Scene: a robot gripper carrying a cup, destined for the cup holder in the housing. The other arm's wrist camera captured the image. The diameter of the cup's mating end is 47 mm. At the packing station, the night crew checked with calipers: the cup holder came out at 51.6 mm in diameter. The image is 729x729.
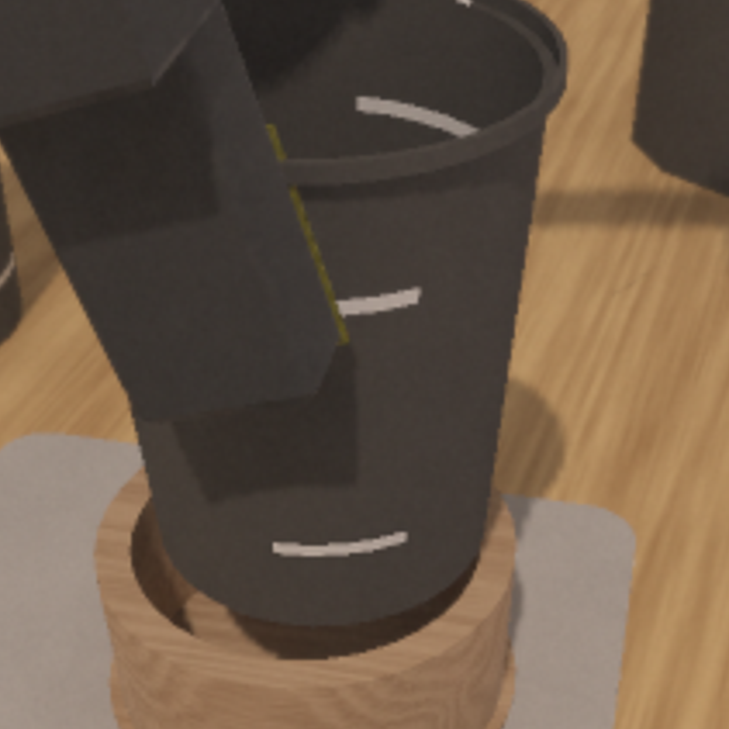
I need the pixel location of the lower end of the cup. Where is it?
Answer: (323, 513)
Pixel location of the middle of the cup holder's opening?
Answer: (306, 535)
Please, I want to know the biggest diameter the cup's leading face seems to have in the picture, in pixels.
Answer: 325
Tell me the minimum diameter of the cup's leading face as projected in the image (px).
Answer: 206
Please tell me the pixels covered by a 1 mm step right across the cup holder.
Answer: 6.8
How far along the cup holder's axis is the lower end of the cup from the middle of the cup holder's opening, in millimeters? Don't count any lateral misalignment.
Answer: 4.3 mm
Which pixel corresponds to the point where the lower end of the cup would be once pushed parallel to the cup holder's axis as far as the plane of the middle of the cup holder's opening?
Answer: (324, 536)
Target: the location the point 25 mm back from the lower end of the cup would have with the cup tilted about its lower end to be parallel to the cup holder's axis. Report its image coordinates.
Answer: (317, 362)
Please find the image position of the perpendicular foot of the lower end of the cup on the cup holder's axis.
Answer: (305, 513)
